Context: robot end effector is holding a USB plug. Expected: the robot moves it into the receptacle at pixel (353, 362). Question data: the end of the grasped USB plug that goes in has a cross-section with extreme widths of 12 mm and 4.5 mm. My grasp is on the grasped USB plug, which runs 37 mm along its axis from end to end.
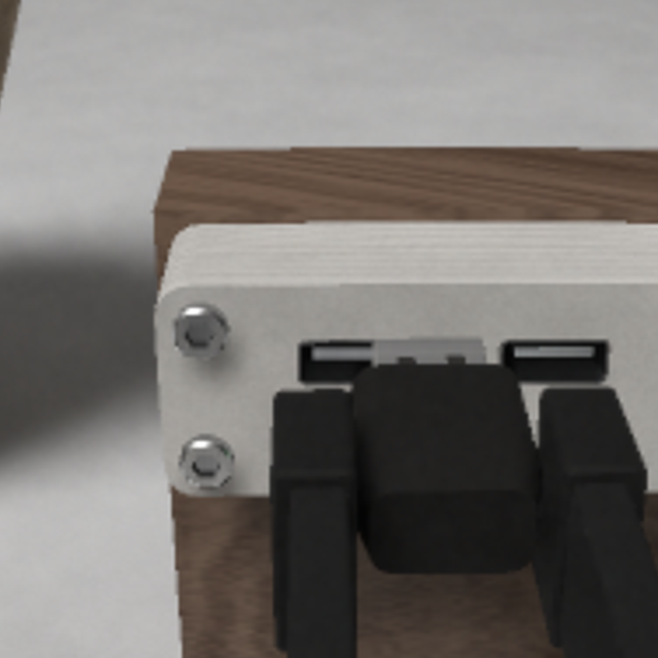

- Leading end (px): (427, 356)
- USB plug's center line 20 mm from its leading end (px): (440, 443)
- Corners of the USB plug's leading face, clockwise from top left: (373, 337), (482, 337), (480, 374), (372, 374)
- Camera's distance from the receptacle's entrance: 18.2 cm
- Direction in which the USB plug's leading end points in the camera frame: [0.01, -0.48, 0.88]
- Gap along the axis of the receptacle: 13.9 mm
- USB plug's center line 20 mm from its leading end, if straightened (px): (439, 443)
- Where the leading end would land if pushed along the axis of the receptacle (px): (420, 306)
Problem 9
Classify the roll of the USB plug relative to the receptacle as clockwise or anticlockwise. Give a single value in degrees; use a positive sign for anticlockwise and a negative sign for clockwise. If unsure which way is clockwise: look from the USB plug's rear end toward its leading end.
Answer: 0
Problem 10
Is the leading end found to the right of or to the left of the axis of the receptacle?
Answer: Right
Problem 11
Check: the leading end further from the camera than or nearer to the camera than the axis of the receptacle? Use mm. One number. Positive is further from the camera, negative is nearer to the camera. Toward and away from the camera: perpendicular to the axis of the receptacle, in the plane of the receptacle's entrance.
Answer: -6.6
